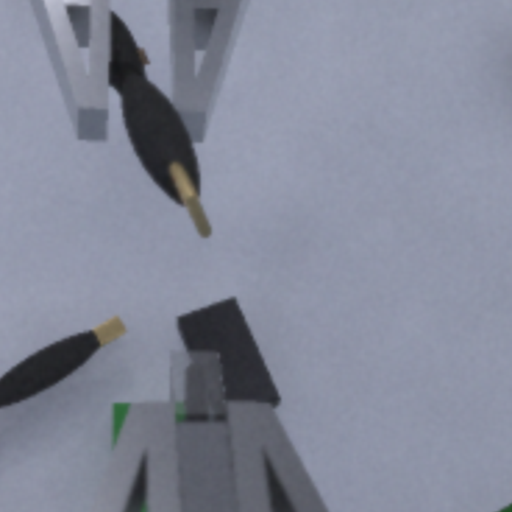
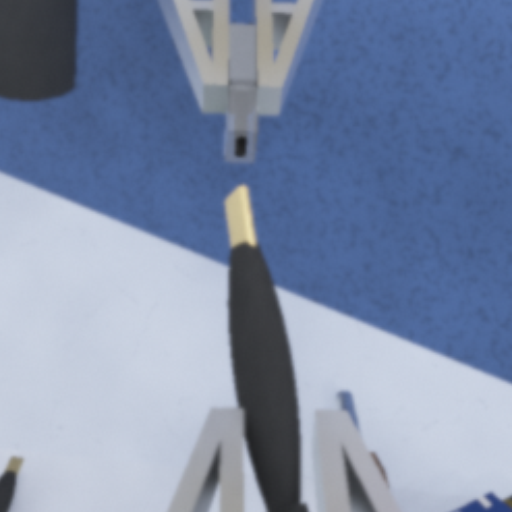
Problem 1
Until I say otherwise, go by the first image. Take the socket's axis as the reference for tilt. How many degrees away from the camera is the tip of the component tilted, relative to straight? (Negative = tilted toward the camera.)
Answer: -5.9°

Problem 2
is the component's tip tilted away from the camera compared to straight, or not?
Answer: no

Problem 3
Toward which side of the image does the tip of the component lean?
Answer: Right

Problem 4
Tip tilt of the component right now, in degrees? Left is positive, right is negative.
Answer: -9.3°

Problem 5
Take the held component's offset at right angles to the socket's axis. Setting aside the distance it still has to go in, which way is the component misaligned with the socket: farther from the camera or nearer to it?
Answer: Nearer

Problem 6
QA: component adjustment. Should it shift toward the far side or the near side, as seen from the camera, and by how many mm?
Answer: Far side, 10 mm

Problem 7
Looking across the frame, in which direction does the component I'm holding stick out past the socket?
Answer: To the right.
